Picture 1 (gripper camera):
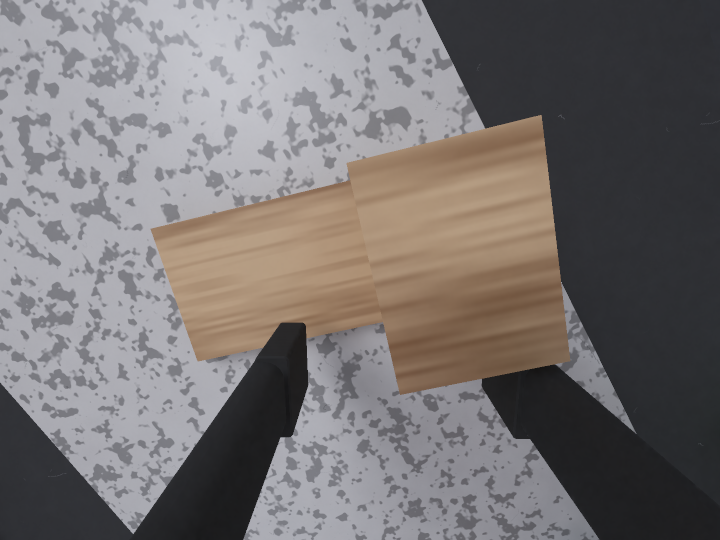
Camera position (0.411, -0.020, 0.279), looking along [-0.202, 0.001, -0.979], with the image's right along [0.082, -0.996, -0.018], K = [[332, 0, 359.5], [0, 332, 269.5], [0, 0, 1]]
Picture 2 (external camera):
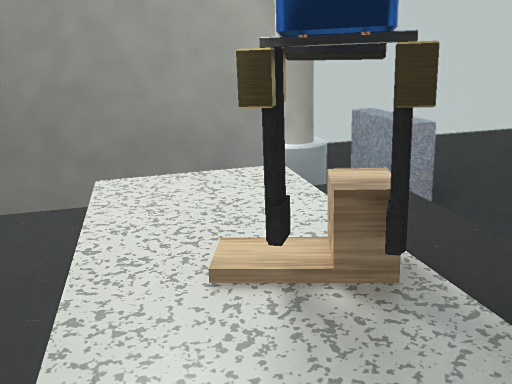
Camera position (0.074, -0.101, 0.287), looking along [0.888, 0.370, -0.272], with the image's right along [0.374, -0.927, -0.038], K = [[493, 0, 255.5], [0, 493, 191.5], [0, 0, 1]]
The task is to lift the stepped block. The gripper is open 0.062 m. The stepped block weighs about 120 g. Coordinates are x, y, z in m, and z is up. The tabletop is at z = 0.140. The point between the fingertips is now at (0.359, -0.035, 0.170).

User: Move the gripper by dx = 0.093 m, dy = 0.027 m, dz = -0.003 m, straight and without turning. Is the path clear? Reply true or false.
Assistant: false

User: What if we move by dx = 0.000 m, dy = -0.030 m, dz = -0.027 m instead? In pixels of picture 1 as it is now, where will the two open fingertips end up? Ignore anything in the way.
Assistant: (387, 333) and (531, 333)

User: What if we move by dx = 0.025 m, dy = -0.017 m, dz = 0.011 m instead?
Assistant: (360, 302) and (565, 302)

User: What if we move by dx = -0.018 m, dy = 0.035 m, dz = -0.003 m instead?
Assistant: (213, 388) and (378, 388)
